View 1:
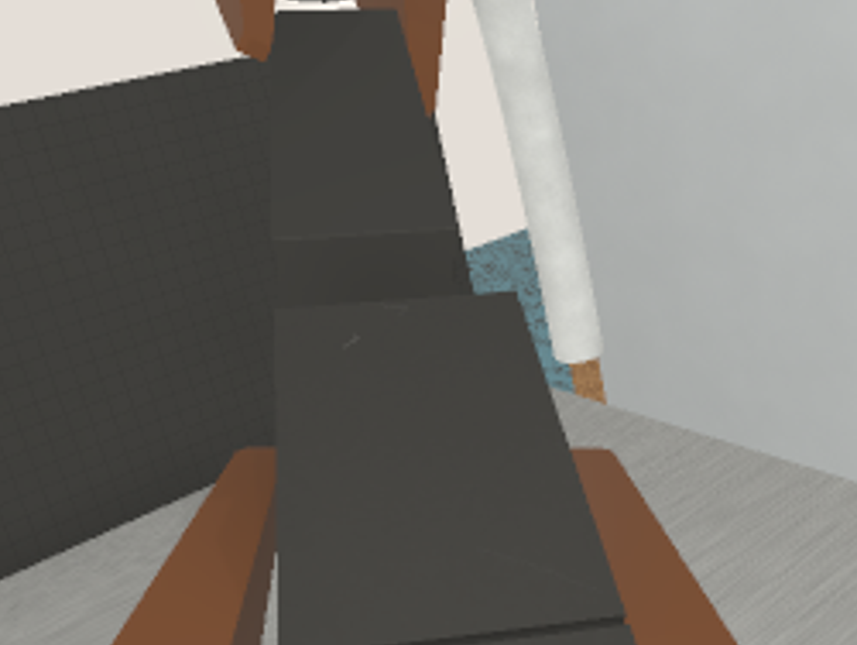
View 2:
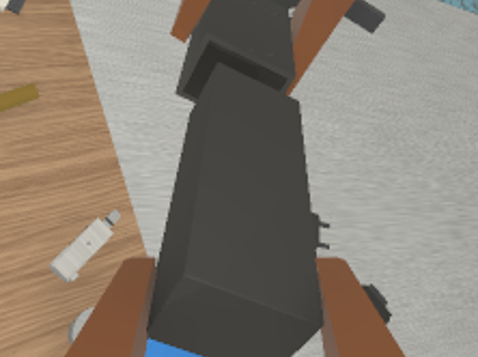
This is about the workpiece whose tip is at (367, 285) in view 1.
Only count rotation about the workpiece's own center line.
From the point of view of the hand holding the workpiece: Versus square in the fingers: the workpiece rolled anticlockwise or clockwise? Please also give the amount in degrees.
27 deg clockwise

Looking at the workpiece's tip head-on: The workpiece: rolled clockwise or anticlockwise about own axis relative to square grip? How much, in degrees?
27 deg anticlockwise

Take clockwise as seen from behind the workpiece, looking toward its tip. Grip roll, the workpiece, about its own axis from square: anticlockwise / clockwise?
Clockwise
